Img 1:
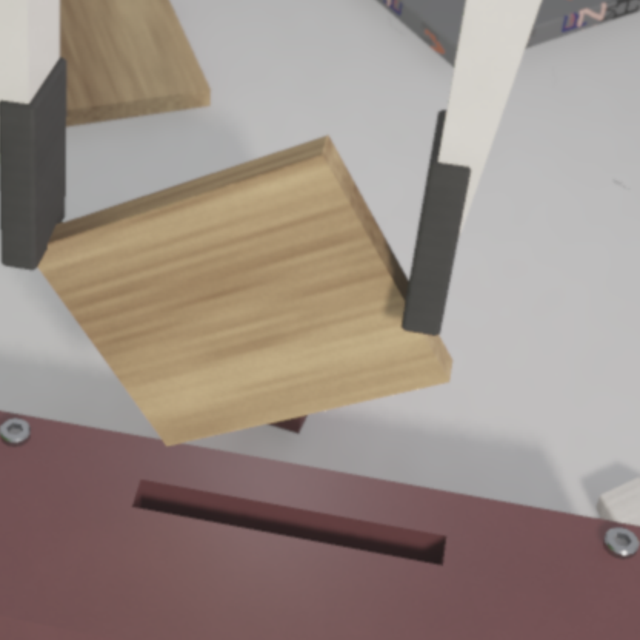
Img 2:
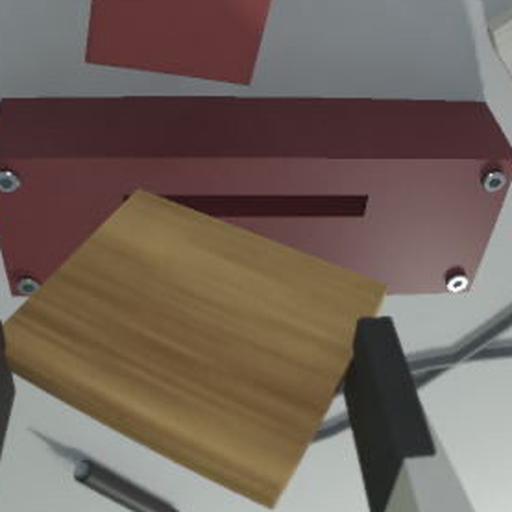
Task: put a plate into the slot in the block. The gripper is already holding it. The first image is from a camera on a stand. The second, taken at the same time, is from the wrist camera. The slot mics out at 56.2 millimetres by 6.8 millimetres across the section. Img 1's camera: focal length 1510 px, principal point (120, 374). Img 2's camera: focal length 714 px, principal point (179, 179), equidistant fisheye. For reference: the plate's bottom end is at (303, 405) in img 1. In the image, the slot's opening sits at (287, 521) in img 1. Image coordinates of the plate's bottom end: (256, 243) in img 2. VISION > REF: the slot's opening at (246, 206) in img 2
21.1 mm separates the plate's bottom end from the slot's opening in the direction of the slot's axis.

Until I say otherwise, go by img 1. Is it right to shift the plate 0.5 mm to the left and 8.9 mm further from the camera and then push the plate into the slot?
Not yet. That move goes the wrong way. Tilt the plate's back end 31° to the right and 4° nearer to the camera, pivoting on its leading end. Move the plate 0.5 mm to the left and 8.9 mm nearer to the camera. Then push it straight in.
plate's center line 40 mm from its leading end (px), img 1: (194, 234)
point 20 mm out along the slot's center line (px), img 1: (295, 447)
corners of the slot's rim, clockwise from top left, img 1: (140, 479), (446, 535), (443, 565), (131, 507)
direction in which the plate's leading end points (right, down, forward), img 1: [0.50, 0.69, 0.52]
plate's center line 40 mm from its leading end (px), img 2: (146, 388)
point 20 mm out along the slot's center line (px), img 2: (253, 270)
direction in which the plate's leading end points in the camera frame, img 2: [0.51, -0.54, 0.67]
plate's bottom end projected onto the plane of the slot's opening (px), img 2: (248, 176)
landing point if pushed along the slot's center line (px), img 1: (294, 484)

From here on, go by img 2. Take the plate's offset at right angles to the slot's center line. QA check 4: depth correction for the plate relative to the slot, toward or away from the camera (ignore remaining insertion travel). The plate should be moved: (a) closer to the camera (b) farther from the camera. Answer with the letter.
b

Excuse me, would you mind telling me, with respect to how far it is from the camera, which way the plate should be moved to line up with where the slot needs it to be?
Farther from the camera
